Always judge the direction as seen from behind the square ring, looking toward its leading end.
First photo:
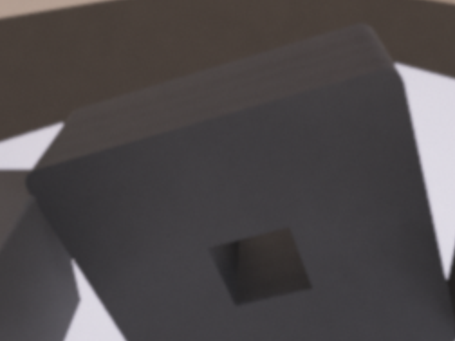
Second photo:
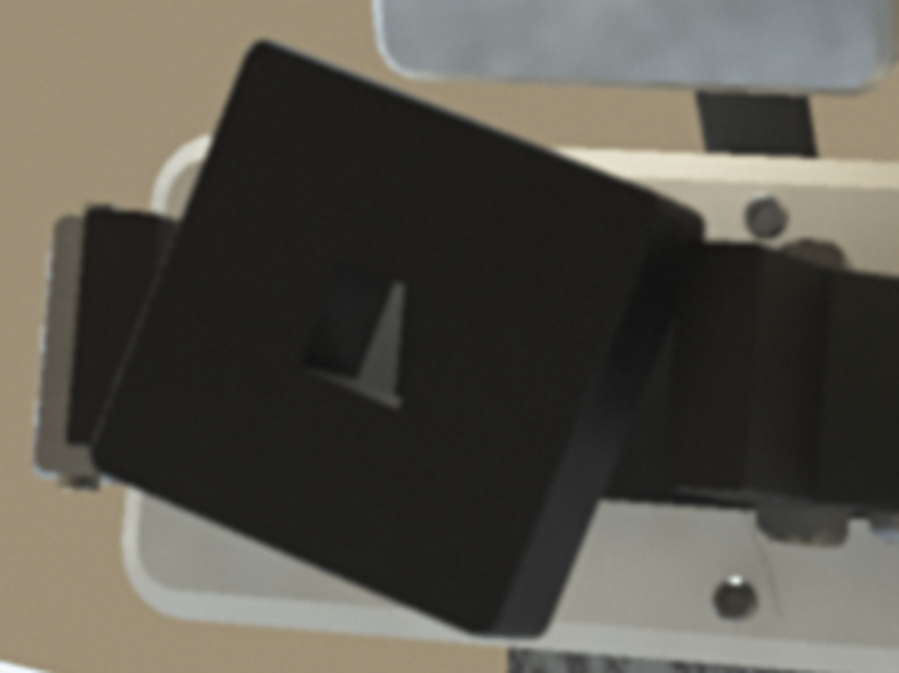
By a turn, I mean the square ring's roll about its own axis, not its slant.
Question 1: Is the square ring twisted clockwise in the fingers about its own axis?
no
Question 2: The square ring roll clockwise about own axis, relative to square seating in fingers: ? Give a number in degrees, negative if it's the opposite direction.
-18
